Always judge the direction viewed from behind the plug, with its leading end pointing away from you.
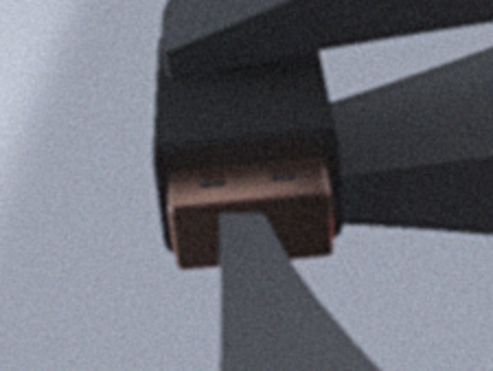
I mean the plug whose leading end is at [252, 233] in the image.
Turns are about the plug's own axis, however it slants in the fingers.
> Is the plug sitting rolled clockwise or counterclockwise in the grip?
counterclockwise
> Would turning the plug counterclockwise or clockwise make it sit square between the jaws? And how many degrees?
9 degrees clockwise
